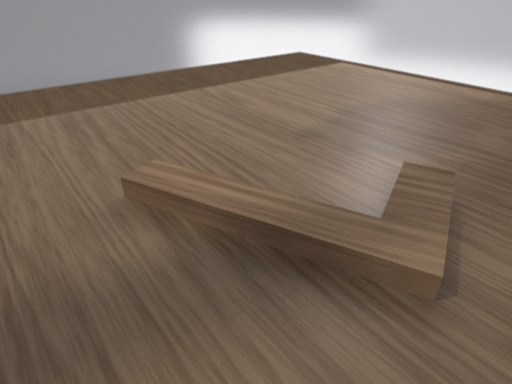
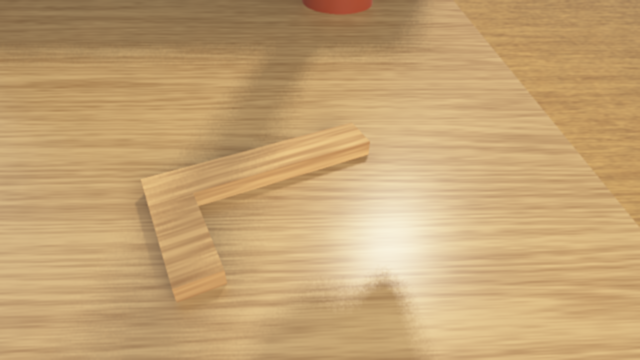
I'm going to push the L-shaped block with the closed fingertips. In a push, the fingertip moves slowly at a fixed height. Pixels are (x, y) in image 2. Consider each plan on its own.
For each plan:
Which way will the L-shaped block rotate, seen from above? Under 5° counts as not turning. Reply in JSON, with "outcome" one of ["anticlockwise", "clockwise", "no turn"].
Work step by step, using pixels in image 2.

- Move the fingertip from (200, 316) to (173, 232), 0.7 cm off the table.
Center of mass: (243, 185)
Looking along the push, its line passes 4.9 cm left of the center of mass.
Pushing on the left turns it clockwise.
Answer: {"outcome": "clockwise"}

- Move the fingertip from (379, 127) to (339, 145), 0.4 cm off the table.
Center of mass: (243, 185)
The line of the push goes through the center of mass.
That leaves almost no lever to turn it.
Answer: {"outcome": "no turn"}

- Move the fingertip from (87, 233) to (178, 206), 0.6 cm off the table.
Center of mass: (243, 185)
Looking along the push, its line passes 0.1 cm right of the center of mass.
That leaves almost no lever to turn it.
Answer: {"outcome": "no turn"}

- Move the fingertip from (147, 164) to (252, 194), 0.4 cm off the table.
Center of mass: (243, 185)
Looking along the push, its line passes 0.4 cm right of the center of mass.
The fingertip meets that side 43° from head-on, so it slides along it, and the force ends up right of the center of mass.
That turns it counterclockwise.
Answer: {"outcome": "anticlockwise"}

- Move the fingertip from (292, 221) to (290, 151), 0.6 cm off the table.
Center of mass: (243, 185)
Looking along the push, its line passes 3.1 cm right of the center of mass.
Pushing on the right turns it counterclockwise.
Answer: {"outcome": "anticlockwise"}

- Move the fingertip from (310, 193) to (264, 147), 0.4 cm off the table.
Center of mass: (243, 185)
Looking along the push, its line passes 3.2 cm right of the center of mass.
Pushing on the right turns it counterclockwise.
Answer: {"outcome": "anticlockwise"}

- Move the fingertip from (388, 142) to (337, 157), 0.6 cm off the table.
Center of mass: (243, 185)
The line of the push goes through the center of mass.
That leaves almost no lever to turn it.
Answer: {"outcome": "no turn"}
